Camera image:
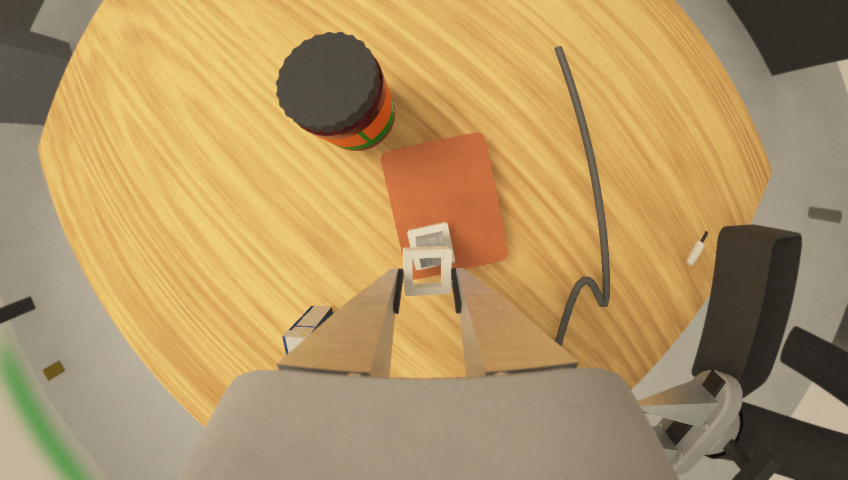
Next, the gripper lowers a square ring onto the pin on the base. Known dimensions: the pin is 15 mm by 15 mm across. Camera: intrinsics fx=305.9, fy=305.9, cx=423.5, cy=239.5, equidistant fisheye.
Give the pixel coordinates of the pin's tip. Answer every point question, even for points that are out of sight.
[431, 252]
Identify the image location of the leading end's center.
[426, 268]
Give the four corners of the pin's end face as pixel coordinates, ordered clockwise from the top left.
[415, 241], [442, 235], [448, 262], [421, 268]
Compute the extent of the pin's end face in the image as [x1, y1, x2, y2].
[415, 235, 448, 268]
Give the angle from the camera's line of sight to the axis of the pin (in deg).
11°
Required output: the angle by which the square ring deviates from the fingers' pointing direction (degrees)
13°
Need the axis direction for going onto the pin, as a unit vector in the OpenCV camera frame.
[0.01, -0.16, 0.99]
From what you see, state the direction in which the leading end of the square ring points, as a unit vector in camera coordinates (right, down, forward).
[-0.14, -0.22, 0.97]
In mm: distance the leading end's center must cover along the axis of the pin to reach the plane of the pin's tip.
Can't tell exactly when looking along the axis: about 0 to 8 mm. A side view would help.
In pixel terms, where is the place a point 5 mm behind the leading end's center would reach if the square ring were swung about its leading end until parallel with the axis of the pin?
[426, 271]
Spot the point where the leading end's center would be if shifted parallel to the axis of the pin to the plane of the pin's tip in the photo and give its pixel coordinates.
[426, 266]
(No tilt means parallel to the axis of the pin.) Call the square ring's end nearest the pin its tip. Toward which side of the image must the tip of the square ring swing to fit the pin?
Right
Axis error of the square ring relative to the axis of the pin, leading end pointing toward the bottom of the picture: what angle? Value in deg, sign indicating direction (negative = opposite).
-4
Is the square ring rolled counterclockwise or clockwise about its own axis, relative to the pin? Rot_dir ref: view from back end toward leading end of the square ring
clockwise
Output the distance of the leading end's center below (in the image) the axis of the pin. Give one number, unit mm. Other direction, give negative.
8
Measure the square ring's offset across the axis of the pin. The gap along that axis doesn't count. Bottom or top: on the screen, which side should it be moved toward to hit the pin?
top
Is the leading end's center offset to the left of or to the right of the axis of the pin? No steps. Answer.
left
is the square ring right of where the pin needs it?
no
